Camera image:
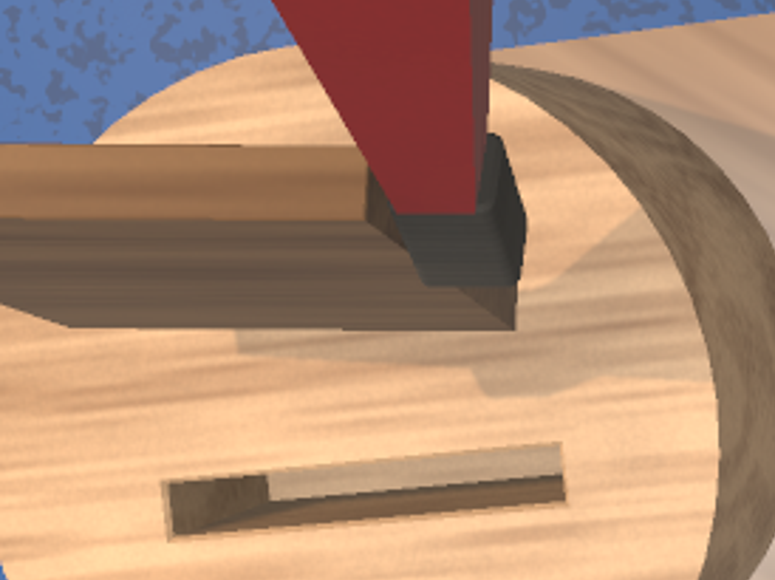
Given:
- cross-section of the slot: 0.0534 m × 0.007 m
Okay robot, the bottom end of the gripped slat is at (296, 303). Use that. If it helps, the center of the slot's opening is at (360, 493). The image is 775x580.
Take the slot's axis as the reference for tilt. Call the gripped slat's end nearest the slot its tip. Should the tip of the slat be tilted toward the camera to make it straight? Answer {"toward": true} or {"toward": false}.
{"toward": true}

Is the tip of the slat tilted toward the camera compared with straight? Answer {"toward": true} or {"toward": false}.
{"toward": false}

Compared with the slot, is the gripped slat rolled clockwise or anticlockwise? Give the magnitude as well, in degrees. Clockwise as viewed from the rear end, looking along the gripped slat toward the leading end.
6 degrees clockwise

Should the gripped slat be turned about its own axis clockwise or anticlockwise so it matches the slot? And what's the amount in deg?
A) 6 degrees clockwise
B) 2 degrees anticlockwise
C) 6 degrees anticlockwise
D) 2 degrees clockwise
C

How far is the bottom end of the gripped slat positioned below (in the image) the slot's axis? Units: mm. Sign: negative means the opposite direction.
-24.7

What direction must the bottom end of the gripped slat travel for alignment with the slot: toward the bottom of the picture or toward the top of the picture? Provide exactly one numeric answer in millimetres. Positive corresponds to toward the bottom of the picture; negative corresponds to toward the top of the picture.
24.7

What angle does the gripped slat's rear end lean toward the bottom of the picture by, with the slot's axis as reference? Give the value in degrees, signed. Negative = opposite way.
-11

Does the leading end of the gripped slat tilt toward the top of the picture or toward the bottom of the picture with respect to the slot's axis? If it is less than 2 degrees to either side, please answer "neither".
down

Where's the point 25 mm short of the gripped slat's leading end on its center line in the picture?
(219, 264)

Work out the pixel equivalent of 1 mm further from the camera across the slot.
7.4

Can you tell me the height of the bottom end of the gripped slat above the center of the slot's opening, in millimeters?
11.6

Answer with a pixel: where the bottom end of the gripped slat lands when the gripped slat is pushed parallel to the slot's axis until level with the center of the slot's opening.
(341, 295)

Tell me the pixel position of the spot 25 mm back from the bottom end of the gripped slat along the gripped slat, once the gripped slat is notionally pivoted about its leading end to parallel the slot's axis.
(179, 321)
